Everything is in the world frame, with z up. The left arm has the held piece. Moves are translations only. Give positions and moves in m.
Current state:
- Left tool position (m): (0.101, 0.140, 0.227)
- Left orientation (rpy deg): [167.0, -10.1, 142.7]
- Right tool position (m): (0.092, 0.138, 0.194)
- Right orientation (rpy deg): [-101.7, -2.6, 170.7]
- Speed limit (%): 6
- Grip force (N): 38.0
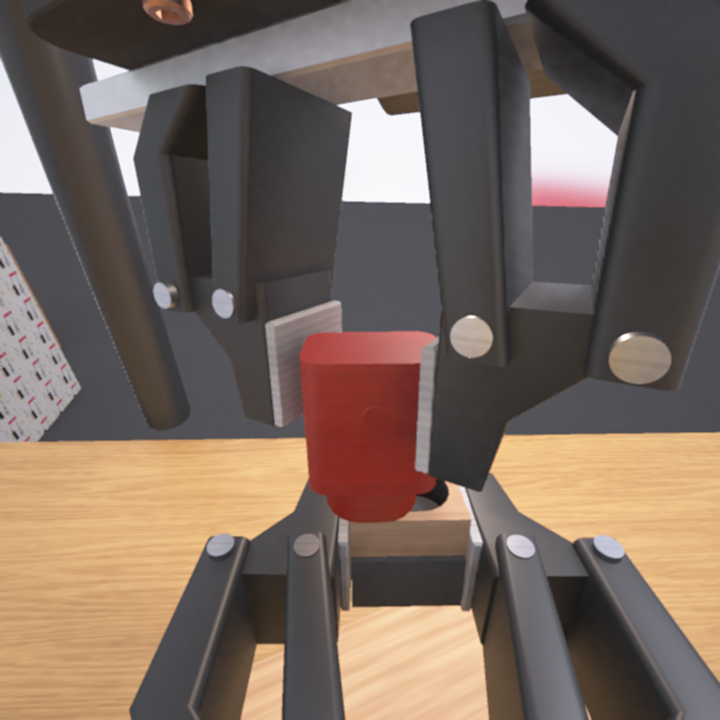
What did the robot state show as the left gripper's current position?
(0.101, 0.140, 0.227)
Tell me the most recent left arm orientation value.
[167.0, -10.1, 142.7]
